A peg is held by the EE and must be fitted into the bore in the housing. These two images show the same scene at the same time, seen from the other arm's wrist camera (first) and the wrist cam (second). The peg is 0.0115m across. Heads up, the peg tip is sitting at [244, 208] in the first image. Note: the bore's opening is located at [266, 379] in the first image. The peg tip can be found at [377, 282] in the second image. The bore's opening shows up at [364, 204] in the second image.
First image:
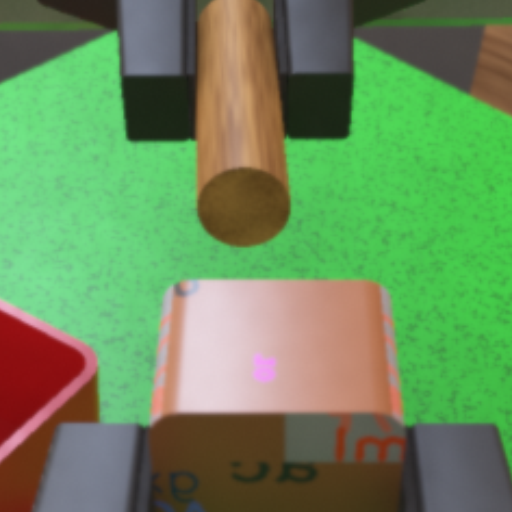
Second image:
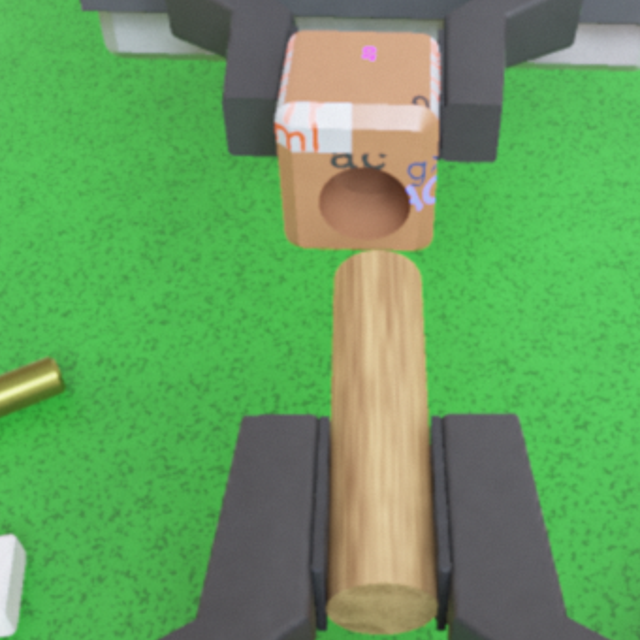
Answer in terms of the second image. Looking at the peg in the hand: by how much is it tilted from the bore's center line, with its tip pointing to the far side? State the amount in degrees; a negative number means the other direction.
-1

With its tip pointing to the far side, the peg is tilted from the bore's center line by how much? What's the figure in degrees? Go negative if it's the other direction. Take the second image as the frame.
-1

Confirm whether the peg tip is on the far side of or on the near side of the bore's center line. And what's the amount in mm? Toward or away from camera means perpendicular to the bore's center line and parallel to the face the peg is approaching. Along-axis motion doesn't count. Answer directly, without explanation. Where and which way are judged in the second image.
Near side, 6.5 mm

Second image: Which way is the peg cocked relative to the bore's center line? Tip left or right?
Left

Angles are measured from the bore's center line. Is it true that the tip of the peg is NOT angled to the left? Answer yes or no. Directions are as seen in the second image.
no
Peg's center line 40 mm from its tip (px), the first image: [236, 54]
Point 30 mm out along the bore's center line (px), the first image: [267, 220]
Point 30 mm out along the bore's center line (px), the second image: [354, 350]
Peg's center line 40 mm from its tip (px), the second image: [381, 547]
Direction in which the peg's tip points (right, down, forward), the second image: [-0.01, -0.78, 0.62]
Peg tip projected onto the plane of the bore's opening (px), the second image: [383, 171]
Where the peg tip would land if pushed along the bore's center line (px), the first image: [239, 336]

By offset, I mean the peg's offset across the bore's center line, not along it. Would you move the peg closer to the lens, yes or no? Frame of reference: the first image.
No

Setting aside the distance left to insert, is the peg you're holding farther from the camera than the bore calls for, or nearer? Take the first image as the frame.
Nearer
